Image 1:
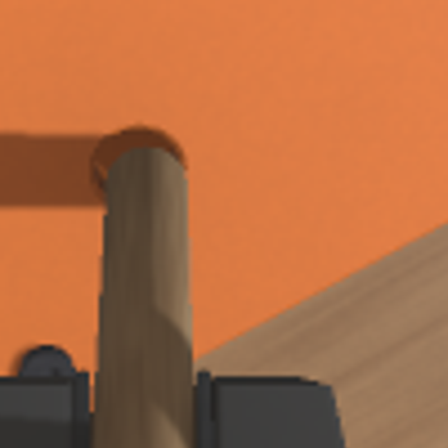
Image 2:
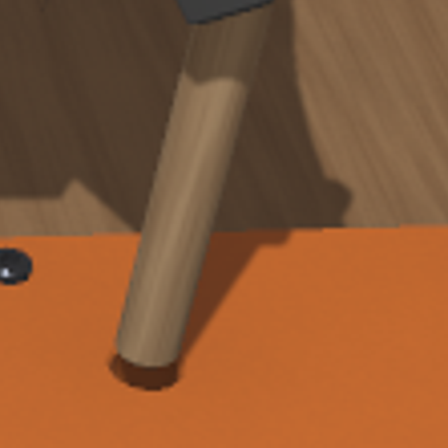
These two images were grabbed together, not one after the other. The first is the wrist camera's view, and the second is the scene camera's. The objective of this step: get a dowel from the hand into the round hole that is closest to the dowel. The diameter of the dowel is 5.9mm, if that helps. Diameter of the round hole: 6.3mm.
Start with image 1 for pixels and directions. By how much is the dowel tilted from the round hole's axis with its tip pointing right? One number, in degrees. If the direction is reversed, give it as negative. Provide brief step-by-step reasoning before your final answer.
Tip at (146, 180)
30 mm back along its center line: (144, 364)
If it were straight, that would be at (184, 368)
The difference has a component of 38.1 px left
At about 16.61 px/mm, that's 38.1 / 16.61 = 2.3 mm
Its tail end leans asin(2.3 / 30) = 4° that way, so its tip points right
Answer: 4
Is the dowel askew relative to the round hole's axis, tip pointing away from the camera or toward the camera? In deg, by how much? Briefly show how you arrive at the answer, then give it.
Tip at (146, 180)
30 mm back along its center line: (144, 364)
If it were straight, that would be at (184, 368)
The difference has a component of 10.9 px toward the camera
At about 14.74 px/mm, that's 10.9 / 14.74 = 0.7 mm
Its tail end leans asin(0.7 / 30) = 1° that way, so its tip points away from the camera
Answer: away, 1°
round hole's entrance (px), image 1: (137, 170)
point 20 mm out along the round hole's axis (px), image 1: (159, 284)
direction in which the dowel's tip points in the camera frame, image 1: [0.01, -0.50, 0.86]
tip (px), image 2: (145, 353)
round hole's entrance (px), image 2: (146, 364)
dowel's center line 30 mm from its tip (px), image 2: (222, 56)
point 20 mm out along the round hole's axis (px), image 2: (187, 183)
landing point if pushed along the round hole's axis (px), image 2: (142, 367)
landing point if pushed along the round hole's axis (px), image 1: (145, 172)
